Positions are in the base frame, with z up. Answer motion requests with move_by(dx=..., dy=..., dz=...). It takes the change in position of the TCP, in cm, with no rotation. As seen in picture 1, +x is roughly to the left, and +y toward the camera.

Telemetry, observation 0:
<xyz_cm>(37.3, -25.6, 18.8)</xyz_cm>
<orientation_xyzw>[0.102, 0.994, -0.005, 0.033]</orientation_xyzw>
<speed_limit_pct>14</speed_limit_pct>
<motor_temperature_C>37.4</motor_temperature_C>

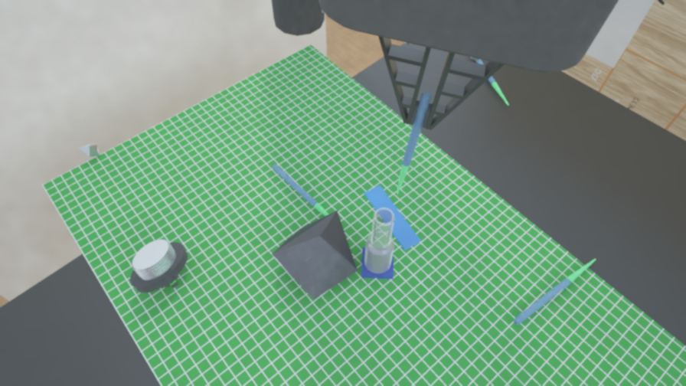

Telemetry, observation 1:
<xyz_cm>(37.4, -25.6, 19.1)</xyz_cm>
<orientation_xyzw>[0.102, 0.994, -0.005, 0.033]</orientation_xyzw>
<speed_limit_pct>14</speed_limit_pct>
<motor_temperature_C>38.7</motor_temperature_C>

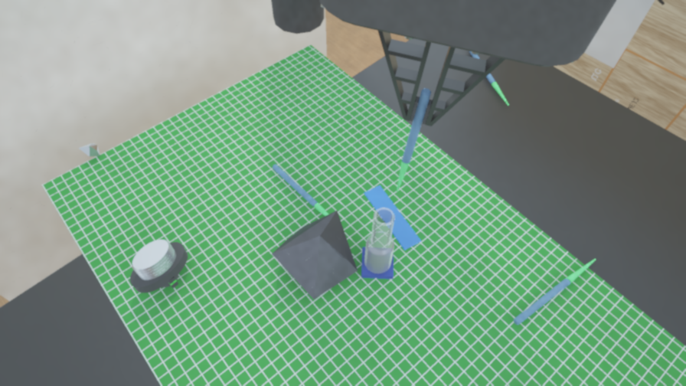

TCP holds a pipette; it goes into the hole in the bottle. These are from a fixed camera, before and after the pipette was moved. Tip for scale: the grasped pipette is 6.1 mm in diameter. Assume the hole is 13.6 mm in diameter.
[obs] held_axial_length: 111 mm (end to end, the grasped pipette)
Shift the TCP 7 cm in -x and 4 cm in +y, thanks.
move_by(dx=-7.0, dy=4.0, dz=0.0)

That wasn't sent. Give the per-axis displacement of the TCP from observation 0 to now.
(0.1, 0.0, 0.3)
